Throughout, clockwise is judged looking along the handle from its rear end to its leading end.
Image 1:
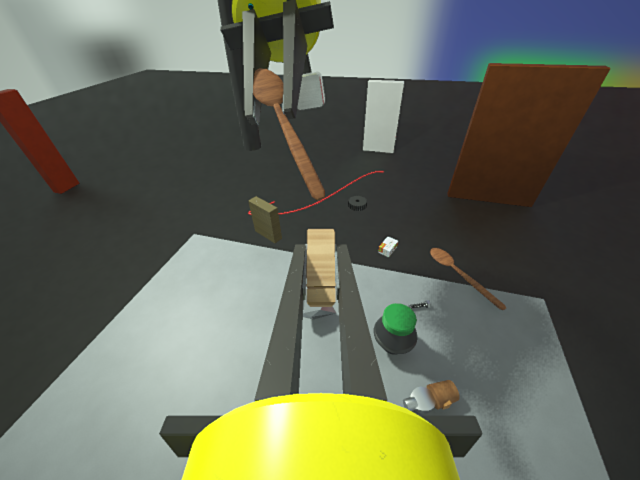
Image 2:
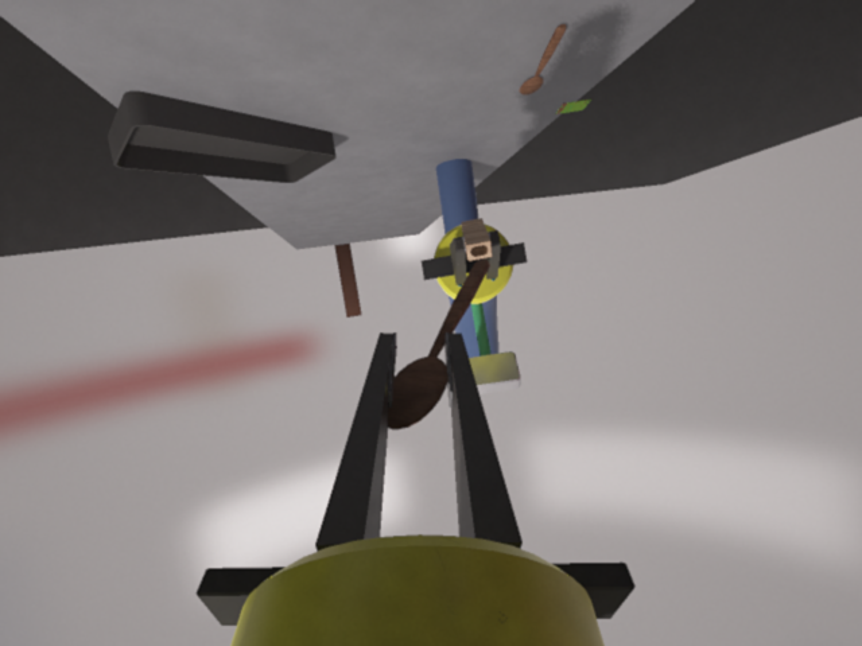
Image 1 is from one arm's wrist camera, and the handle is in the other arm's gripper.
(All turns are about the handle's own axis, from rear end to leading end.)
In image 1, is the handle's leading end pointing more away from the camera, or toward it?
toward
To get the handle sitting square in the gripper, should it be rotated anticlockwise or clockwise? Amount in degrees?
18 degrees clockwise
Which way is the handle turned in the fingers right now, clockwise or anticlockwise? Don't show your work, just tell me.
anticlockwise
